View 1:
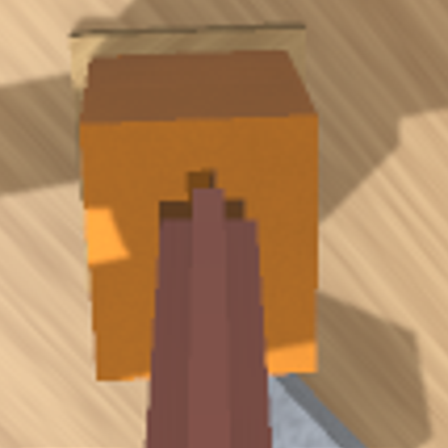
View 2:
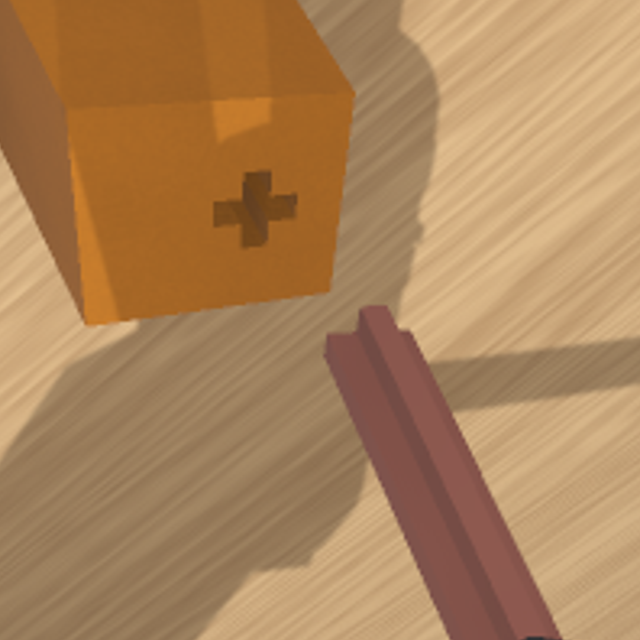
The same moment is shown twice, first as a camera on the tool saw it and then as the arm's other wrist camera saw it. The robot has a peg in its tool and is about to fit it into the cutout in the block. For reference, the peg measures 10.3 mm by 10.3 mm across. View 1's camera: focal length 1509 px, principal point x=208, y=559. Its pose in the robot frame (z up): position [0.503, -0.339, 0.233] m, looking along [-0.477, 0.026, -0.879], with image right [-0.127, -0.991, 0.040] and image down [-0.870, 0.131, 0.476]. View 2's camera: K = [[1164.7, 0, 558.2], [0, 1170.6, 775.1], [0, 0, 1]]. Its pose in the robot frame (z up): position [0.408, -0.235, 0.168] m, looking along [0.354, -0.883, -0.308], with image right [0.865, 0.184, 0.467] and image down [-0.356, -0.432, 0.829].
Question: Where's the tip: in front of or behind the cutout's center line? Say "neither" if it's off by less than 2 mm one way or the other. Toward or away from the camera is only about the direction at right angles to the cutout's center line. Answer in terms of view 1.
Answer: in front
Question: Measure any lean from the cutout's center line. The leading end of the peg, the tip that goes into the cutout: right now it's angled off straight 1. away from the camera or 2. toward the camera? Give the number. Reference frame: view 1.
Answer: 2
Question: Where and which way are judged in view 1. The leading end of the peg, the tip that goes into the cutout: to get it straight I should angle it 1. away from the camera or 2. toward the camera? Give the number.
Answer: 1
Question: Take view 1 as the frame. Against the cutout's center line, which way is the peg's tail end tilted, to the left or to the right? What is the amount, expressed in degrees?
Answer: 3° left
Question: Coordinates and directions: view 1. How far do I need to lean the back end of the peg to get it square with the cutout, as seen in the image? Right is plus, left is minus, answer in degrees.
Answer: 3°
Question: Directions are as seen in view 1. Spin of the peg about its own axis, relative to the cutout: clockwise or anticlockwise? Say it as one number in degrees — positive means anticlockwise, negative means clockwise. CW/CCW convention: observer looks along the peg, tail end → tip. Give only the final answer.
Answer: -2
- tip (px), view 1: x=208, y=234
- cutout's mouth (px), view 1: x=202, y=213
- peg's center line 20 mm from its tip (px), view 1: x=208, y=314
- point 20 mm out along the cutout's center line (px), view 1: x=208, y=263
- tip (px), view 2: x=367, y=342
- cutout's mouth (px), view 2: x=255, y=210
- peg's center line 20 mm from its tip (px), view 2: x=425, y=467
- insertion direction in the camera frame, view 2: [-0.47, -0.83, 0.31]
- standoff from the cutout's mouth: 23.5 mm
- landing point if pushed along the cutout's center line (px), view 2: x=288, y=206
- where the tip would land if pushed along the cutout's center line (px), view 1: x=201, y=179
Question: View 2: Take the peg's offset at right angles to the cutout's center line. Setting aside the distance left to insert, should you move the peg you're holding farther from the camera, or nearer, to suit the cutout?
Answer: Nearer
